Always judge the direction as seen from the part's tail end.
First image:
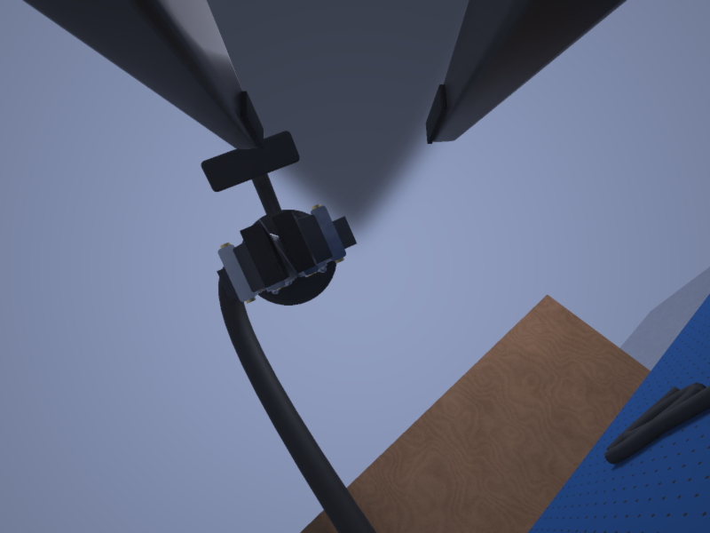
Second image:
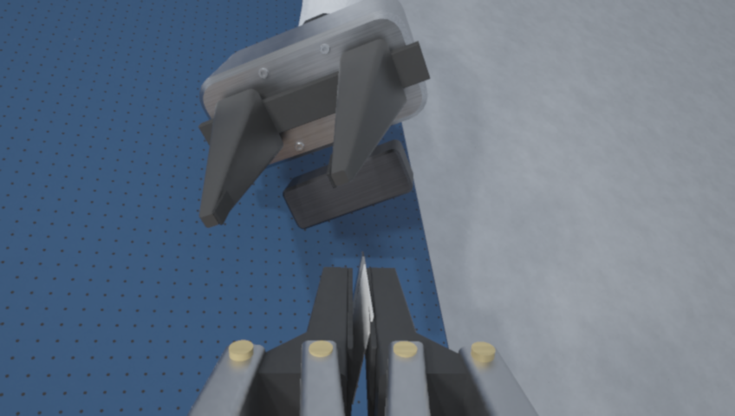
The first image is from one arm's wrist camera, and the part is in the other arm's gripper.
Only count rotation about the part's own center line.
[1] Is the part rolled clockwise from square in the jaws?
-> yes
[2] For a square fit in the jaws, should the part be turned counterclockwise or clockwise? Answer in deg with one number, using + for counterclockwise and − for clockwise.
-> +10
